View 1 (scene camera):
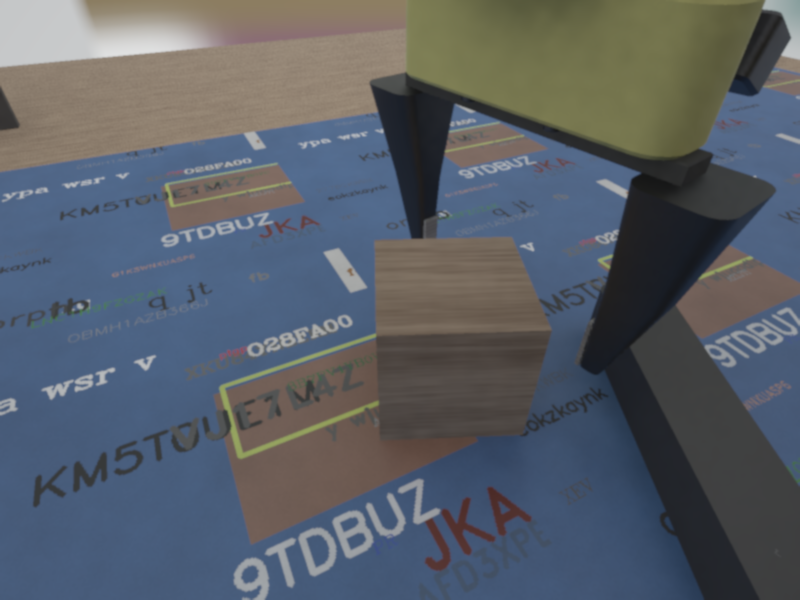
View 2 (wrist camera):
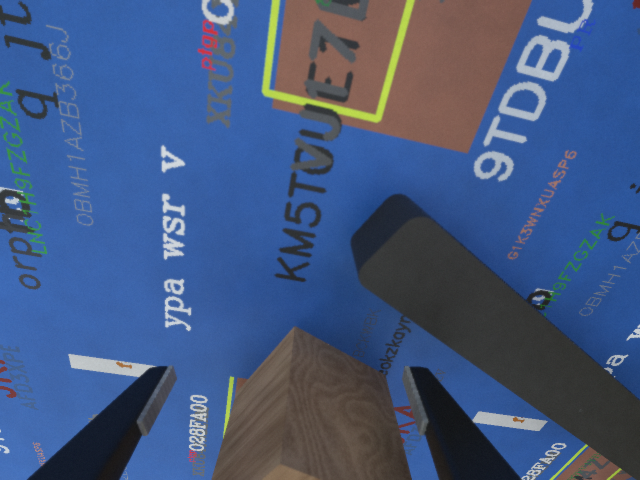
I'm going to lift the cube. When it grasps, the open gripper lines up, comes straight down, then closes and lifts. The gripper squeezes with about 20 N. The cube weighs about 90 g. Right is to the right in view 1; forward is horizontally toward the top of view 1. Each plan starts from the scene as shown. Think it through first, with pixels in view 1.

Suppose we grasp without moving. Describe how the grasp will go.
Open fingertips: (430, 257) and (579, 359)
Their height above the table: 21 mm
Way in: clear.
The fingers overlap it by 32 mm from their tips.
They meet a corner or a slope.
That's too steep for friction to hold.
Answer: It slips out as the fingers close.

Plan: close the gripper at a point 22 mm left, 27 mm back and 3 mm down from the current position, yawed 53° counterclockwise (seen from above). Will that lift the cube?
Open fingertips: (338, 354) and (557, 353)
Their height above the table: 18 mm
Way in: clear.
The fingers overlap it by 35 mm from their tips.
Width at the pads: 52 mm
Once gripped, the pads press on it head-on.
Weight: about 90 g
Center of mass: (447, 336), 1 mm horizontally from the middle of where it's gripped
The pads can hold that.
Answer: Yes

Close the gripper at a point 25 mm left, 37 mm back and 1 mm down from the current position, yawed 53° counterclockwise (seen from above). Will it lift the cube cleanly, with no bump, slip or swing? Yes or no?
Open fingertips: (327, 369) and (557, 368)
Their height above the table: 20 mm
Way in: clear.
The fingers overlap it by 33 mm from their tips.
Width at the pads: 52 mm
Once gripped, the pads press on it head-on.
Weight: about 90 g
Center of mass: (447, 336), 11 mm horizontally from the middle of where it's gripped
The pads can hold that.
Answer: Yes
